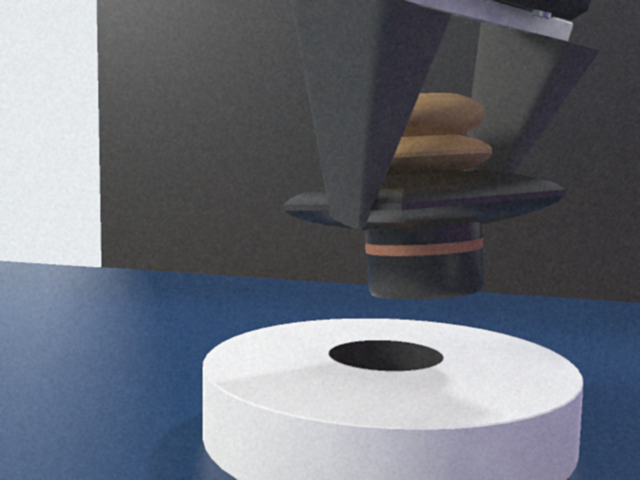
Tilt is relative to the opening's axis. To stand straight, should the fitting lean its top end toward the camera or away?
toward

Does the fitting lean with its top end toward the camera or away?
away

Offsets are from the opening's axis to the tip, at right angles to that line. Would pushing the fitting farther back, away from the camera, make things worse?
No

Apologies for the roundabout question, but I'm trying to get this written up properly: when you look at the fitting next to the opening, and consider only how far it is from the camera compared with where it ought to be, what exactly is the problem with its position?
It's too close to the camera

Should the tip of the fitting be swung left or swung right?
It should be swung left.

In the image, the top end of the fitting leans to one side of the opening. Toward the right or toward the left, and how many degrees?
Toward the left, 5°

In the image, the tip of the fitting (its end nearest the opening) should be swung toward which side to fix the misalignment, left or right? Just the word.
left

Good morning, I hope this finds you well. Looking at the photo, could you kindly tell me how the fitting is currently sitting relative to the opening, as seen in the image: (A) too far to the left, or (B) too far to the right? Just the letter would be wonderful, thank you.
B

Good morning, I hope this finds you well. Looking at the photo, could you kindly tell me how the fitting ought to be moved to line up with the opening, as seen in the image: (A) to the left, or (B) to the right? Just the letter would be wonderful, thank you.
A
